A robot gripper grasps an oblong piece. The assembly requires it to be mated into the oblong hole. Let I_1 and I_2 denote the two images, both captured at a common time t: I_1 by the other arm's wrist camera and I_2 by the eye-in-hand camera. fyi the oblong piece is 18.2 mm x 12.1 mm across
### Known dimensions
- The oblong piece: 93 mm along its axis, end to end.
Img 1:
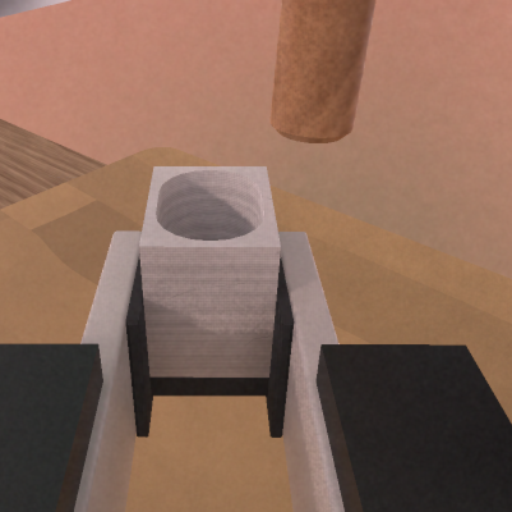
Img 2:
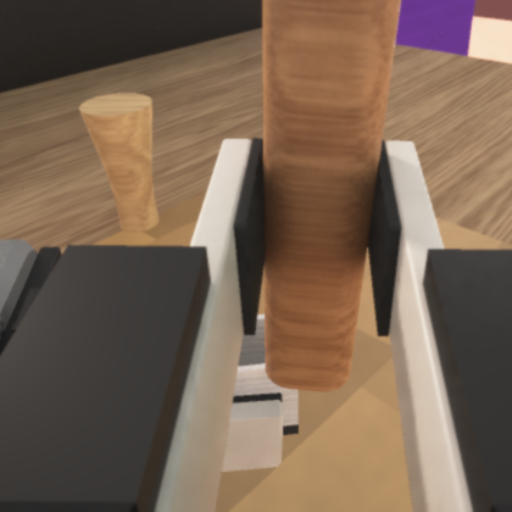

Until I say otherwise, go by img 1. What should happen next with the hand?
Swing the oblong piece's rear end 2.4 deg closer to the camera, pivoting on its tip. Turn it 11.7 deg counterclockwise, as seen from its rear end. Move the oblong piece 13.9 mm left and 14.8 mm closer to the camera. Then push it straight in.
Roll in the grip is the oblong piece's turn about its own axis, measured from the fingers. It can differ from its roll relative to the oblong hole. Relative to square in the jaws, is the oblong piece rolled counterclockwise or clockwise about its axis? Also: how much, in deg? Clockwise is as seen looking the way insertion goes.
clockwise, 3.6 deg
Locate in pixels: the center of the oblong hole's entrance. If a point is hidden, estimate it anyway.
(210, 201)
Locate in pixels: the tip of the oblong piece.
(311, 125)
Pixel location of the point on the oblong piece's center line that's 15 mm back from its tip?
(326, 15)
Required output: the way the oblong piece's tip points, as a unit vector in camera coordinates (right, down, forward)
[-0.03, 0.82, 0.58]
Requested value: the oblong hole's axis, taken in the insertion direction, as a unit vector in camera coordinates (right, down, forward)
[0.00, 0.79, 0.61]
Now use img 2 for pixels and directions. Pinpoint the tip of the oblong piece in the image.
(307, 370)
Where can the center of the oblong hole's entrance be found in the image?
(244, 341)
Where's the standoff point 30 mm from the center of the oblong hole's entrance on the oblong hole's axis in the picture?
(234, 242)
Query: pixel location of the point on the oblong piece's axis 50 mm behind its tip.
(320, 170)
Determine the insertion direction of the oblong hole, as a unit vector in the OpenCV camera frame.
[-0.01, 0.82, 0.57]
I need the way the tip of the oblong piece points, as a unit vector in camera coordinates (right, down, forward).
[-0.06, 0.80, 0.60]
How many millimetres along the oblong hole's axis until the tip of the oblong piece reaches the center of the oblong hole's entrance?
5.9 mm
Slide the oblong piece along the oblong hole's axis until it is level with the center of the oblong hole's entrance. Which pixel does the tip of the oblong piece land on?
(307, 388)
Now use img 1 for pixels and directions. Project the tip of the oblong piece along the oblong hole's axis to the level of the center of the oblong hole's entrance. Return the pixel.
(307, 162)
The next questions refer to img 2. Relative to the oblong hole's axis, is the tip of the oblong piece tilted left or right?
left
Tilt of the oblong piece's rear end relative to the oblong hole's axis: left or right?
right
